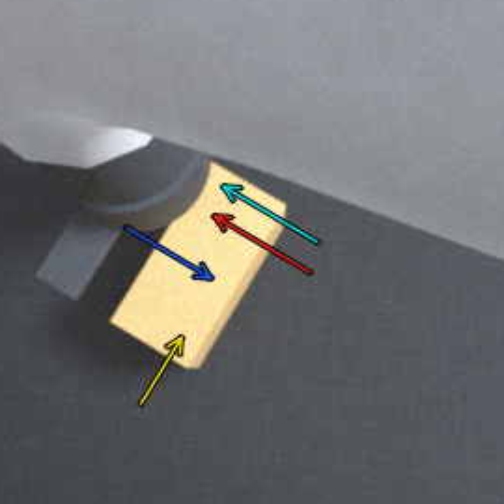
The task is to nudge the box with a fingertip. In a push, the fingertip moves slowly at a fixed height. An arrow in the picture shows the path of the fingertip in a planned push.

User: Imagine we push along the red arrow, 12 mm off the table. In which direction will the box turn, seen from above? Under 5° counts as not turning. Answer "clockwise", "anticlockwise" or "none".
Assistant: anticlockwise
